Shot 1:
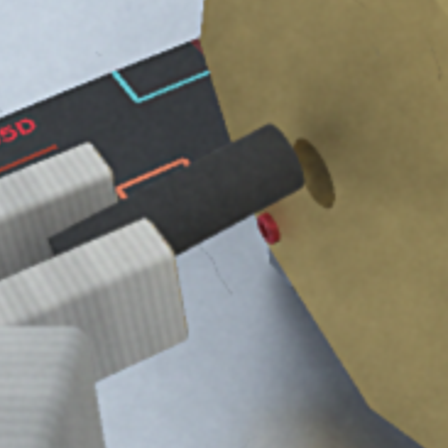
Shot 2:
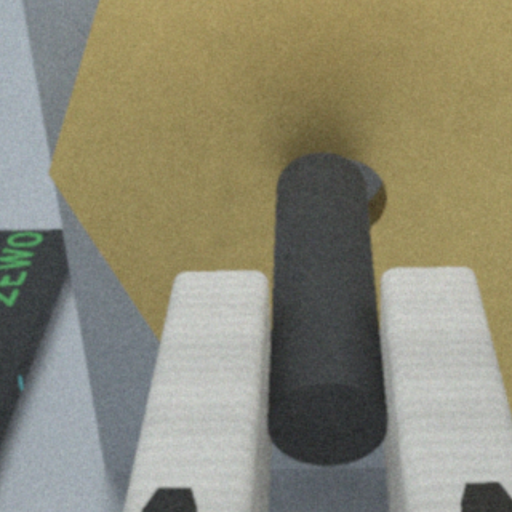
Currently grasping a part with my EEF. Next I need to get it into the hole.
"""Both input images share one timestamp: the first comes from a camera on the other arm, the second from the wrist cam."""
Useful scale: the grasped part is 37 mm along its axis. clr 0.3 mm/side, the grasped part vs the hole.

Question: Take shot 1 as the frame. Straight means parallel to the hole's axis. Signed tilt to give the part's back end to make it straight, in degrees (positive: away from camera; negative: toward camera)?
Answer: -2.7°
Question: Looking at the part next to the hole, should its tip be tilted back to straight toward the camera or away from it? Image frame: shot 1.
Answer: Its tip should be tilted back away from the camera.
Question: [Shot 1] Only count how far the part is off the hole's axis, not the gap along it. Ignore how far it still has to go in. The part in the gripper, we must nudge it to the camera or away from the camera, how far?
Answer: Away from the camera, 0.6 mm.
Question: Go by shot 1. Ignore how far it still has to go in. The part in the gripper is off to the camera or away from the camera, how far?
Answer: To the camera, 0.6 mm.
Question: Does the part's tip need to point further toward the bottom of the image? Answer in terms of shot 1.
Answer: Yes
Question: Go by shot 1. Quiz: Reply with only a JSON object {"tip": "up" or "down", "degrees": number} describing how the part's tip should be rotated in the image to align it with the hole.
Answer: {"tip": "down", "degrees": 3.2}
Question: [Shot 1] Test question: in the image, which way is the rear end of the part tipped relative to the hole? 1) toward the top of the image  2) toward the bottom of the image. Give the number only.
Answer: 2
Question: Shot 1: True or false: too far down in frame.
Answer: False
